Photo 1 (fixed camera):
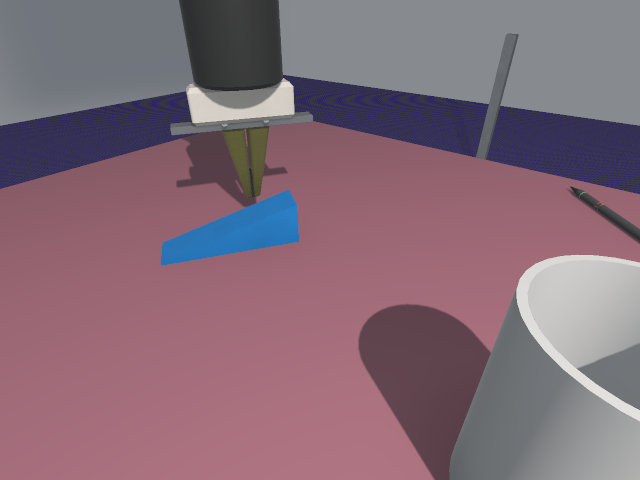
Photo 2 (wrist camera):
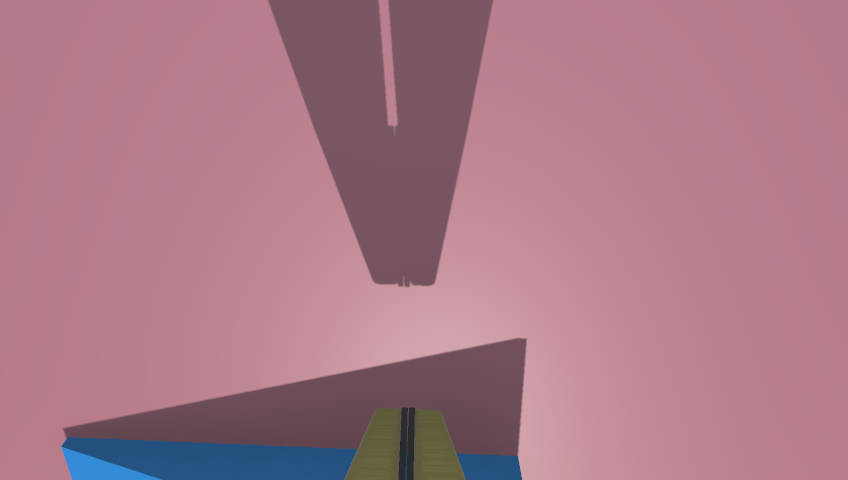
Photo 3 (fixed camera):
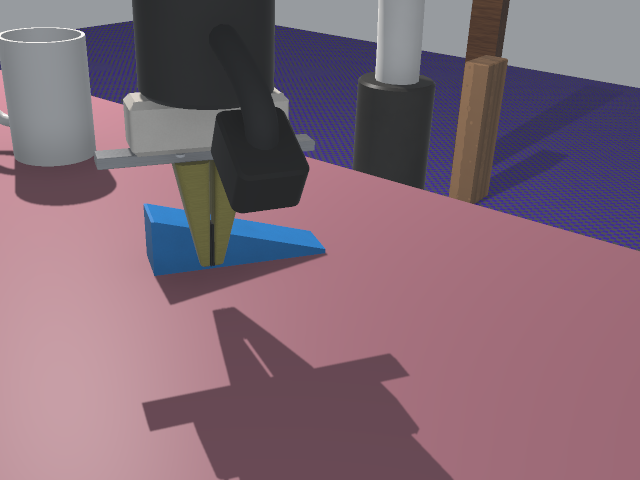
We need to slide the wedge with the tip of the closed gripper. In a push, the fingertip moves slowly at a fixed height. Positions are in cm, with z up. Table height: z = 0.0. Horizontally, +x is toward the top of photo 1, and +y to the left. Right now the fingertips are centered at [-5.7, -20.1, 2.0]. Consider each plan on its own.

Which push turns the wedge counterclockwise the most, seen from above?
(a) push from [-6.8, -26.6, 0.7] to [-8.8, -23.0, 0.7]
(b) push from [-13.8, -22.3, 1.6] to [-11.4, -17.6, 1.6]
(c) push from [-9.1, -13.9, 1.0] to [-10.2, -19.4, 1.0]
(c)

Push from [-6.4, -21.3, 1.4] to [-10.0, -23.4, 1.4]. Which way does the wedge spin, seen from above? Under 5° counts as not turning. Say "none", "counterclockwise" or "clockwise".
clockwise

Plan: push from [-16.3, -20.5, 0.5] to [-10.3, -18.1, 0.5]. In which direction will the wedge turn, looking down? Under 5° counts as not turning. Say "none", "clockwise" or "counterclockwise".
clockwise

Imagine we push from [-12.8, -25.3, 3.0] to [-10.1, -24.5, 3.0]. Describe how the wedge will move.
It slides, and turns counterclockwise by about 10° (seen from above).

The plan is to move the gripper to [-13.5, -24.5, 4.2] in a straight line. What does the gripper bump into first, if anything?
The wedge

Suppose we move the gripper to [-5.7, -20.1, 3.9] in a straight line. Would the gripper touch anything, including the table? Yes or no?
No

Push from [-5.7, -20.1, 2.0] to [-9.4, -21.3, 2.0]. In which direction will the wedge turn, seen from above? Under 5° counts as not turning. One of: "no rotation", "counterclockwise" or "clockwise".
clockwise

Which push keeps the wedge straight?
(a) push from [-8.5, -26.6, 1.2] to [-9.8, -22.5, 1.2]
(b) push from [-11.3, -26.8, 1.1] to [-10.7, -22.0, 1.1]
(a)

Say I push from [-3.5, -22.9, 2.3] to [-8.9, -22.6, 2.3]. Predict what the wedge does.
It slides, and turns clockwise by about 10° (seen from above).

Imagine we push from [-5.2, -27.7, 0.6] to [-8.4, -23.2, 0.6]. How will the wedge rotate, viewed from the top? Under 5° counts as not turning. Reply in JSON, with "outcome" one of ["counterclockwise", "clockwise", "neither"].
{"outcome": "neither"}

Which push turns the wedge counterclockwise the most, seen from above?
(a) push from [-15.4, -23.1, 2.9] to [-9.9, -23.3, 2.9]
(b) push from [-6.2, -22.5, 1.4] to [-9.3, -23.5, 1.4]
(a)

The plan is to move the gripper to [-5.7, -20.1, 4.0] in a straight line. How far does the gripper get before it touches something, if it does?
All the way

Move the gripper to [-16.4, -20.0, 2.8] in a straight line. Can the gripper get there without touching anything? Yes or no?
No
